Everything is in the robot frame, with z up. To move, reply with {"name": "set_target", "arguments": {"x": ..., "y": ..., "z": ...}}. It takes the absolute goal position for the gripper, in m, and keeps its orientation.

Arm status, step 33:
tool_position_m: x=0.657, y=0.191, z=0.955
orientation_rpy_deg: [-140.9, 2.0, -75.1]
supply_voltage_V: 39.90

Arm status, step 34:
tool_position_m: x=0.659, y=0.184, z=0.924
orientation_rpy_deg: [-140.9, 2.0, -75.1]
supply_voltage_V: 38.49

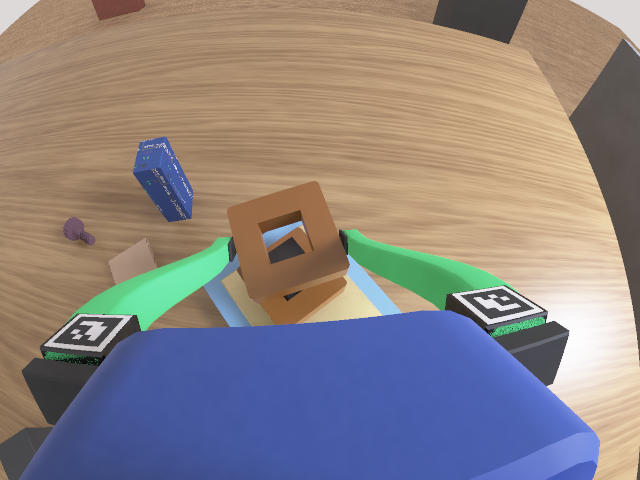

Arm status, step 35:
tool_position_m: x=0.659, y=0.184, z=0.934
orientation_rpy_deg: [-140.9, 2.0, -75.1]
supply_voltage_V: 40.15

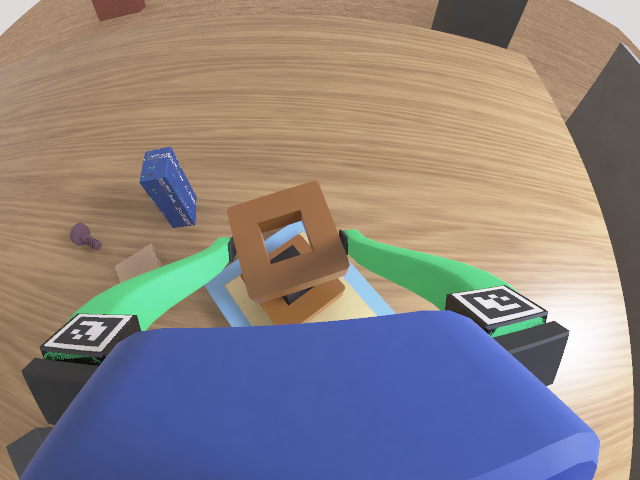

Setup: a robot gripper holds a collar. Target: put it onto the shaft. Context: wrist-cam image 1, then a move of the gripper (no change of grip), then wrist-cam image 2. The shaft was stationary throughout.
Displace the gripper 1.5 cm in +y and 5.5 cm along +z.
{"name": "set_target", "arguments": {"x": 0.659, "y": 0.199, "z": 0.989}}
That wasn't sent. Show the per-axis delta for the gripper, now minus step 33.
x=0.002, y=-0.007, z=-0.021
